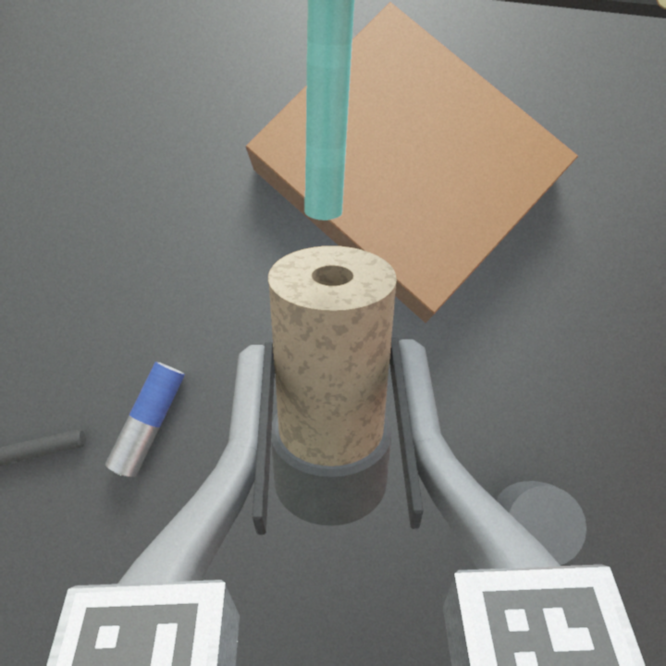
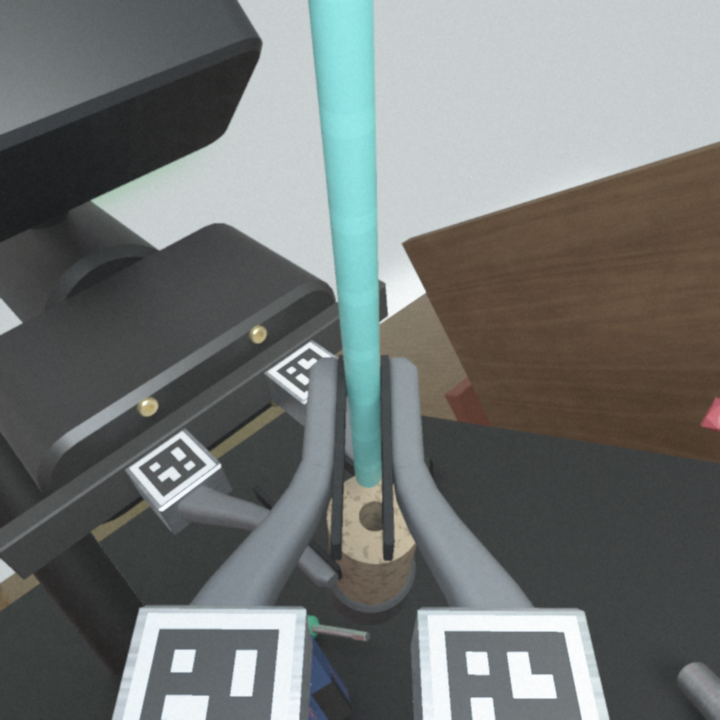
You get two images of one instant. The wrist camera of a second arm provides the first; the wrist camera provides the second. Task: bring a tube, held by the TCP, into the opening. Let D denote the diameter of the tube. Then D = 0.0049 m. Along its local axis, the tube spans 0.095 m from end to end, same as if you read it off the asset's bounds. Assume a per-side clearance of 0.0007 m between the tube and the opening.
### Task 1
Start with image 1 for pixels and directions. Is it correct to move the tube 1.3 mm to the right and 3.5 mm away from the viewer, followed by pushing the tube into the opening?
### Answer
Yes. It's already straight, so go ahead.

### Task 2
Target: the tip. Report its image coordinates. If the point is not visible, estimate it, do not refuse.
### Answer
[323, 211]

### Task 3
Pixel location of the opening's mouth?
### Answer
[332, 275]

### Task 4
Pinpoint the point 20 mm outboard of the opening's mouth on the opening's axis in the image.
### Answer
[333, 138]

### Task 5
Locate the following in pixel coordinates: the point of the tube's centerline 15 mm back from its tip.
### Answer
[327, 90]

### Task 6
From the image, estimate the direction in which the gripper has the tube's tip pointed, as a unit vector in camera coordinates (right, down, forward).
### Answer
[-0.05, 0.79, 0.61]

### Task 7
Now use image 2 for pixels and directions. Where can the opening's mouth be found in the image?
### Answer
[374, 516]

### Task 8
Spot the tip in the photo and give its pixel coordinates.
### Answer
[368, 475]

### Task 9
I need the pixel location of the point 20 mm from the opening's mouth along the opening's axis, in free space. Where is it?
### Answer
[378, 473]

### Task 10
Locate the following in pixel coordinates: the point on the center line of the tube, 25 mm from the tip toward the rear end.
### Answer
[364, 406]

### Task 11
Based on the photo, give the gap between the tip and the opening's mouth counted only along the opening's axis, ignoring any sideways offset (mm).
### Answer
11.6

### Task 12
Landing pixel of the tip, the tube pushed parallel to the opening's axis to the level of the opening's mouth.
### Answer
[367, 499]

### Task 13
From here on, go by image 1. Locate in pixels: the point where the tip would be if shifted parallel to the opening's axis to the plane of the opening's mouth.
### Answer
[323, 287]

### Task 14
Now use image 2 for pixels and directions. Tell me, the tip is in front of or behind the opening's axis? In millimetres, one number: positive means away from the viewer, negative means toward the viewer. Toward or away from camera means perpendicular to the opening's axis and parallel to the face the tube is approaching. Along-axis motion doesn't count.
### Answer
3.3

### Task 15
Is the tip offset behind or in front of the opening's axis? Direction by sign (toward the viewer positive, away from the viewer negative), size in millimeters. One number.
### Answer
-3.3
